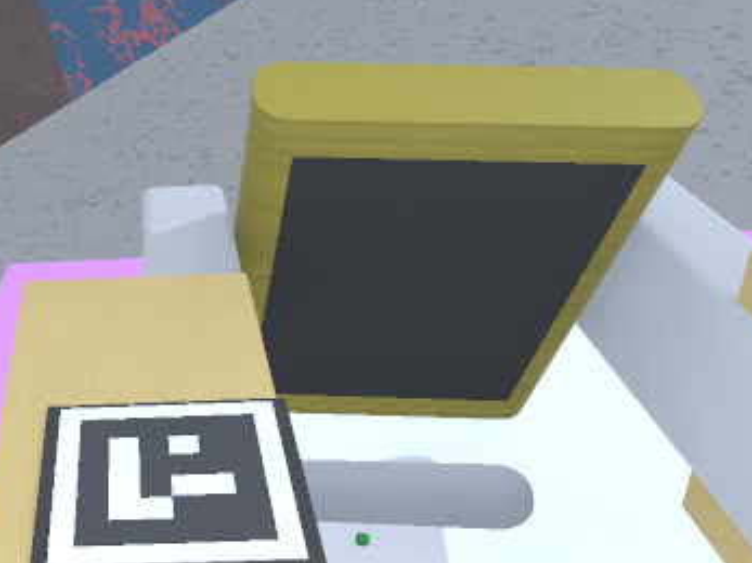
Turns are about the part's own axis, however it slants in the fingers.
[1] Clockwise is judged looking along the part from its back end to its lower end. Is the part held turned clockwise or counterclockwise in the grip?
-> clockwise
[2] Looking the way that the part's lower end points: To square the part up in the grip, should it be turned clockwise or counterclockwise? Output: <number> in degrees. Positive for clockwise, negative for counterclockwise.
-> -3
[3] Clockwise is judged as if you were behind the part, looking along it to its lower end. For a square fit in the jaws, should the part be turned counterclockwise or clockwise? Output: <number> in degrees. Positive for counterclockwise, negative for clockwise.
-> 3
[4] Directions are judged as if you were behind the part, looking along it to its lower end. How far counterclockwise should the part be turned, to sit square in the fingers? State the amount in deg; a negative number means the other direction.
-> 3
